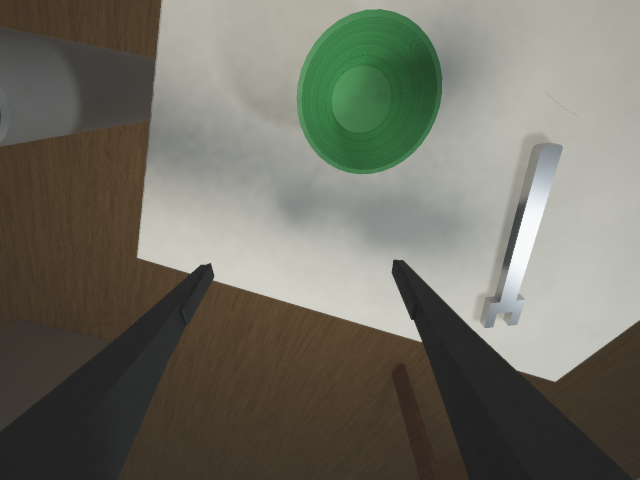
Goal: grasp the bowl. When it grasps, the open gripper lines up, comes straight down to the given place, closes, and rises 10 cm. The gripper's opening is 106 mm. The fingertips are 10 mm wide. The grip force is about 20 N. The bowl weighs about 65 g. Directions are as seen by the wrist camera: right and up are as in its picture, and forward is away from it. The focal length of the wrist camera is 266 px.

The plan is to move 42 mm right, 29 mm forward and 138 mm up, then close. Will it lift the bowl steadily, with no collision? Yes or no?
Yes

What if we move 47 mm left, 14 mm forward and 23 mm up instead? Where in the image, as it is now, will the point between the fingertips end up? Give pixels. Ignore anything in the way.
(231, 229)

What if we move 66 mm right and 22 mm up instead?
(414, 231)
